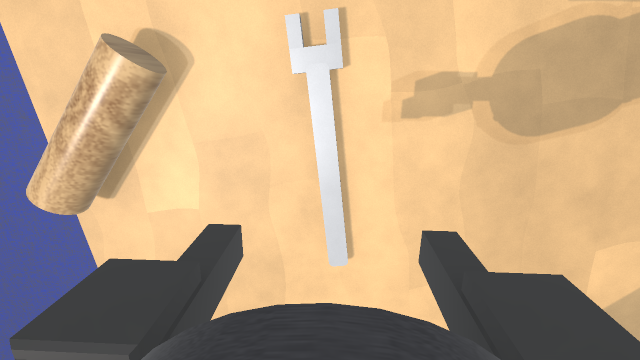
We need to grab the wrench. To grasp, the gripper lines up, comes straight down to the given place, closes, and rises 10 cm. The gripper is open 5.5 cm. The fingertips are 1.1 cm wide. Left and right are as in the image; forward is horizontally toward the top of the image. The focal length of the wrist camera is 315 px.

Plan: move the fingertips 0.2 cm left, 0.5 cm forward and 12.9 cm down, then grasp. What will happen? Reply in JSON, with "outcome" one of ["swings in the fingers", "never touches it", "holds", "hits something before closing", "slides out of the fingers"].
{"outcome": "holds"}
